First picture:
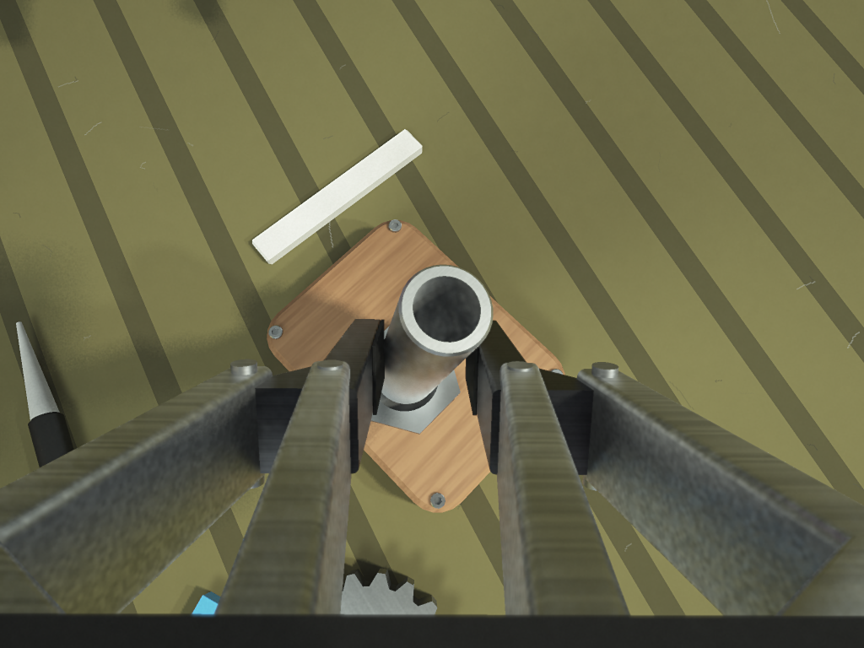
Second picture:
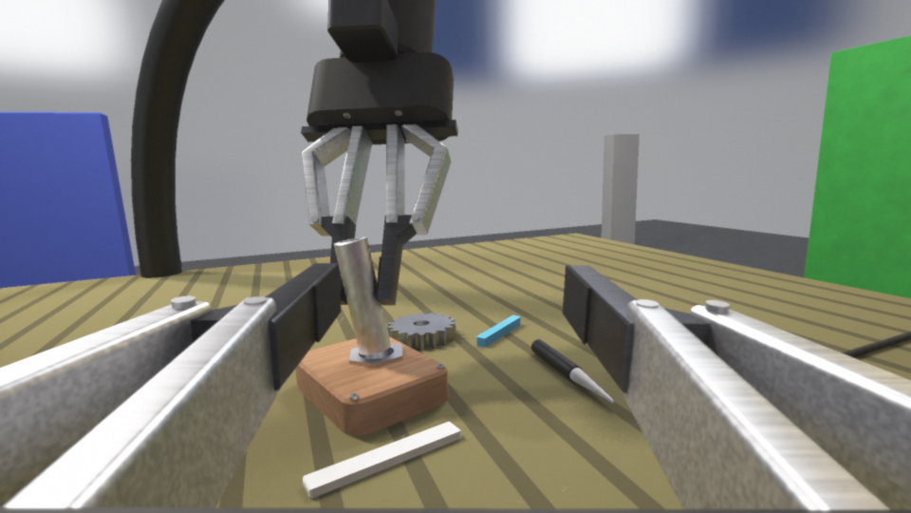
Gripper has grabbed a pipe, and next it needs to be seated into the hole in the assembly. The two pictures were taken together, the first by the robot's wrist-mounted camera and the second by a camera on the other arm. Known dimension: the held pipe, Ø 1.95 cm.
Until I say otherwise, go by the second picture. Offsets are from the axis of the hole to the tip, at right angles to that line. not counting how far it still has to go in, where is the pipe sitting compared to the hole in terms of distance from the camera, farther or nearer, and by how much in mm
nearer, 0.8 mm
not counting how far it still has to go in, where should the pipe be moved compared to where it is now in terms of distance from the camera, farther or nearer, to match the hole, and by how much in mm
farther, 0.8 mm
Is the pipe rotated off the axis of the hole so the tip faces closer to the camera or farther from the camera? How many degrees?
closer, 3°
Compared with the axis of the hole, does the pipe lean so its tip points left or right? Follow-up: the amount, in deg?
right, 8°
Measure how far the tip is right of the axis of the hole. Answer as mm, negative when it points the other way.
-0.6
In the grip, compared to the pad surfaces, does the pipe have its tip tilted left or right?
right
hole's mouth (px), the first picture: (405, 377)
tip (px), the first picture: (405, 372)
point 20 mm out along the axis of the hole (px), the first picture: (402, 363)
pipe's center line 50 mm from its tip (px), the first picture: (432, 330)
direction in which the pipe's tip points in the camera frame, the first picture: [-0.17, 0.27, 0.95]
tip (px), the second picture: (375, 348)
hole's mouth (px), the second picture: (376, 352)
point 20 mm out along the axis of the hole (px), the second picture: (374, 320)
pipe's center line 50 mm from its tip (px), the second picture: (357, 268)
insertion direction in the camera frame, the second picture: [0.03, 0.98, 0.21]
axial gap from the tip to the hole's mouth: 2.7 mm
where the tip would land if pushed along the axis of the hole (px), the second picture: (375, 352)
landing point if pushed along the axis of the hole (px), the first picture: (406, 374)
